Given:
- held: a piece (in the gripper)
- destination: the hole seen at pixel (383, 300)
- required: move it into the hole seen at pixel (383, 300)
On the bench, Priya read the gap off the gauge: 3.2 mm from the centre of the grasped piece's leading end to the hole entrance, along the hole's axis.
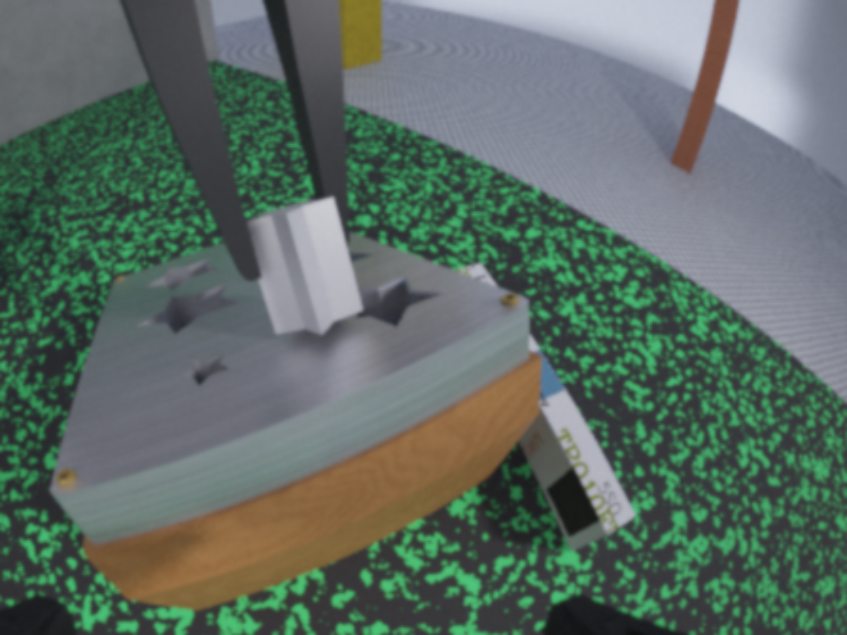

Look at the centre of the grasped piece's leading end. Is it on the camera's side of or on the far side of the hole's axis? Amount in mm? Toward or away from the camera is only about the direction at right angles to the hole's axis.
Camera's side, 8 mm
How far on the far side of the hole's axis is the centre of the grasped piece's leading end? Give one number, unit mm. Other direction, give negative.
-8
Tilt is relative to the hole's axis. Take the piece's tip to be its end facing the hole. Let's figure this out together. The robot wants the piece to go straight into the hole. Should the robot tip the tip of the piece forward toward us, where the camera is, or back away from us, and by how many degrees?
Back away from us, 5 degrees.
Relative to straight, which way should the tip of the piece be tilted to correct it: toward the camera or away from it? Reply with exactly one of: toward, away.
away
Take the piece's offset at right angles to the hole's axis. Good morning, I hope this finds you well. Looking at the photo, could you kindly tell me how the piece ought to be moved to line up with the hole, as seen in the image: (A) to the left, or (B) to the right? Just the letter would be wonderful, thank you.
B
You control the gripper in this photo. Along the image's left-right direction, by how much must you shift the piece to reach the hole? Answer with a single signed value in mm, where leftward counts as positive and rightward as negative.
-24 mm
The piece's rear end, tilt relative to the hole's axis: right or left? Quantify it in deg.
Left, 2°
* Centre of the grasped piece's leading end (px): (318, 317)
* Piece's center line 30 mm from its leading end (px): (294, 235)
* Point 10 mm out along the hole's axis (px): (379, 275)
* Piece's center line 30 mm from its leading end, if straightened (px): (297, 236)
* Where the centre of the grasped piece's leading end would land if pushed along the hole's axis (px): (320, 325)
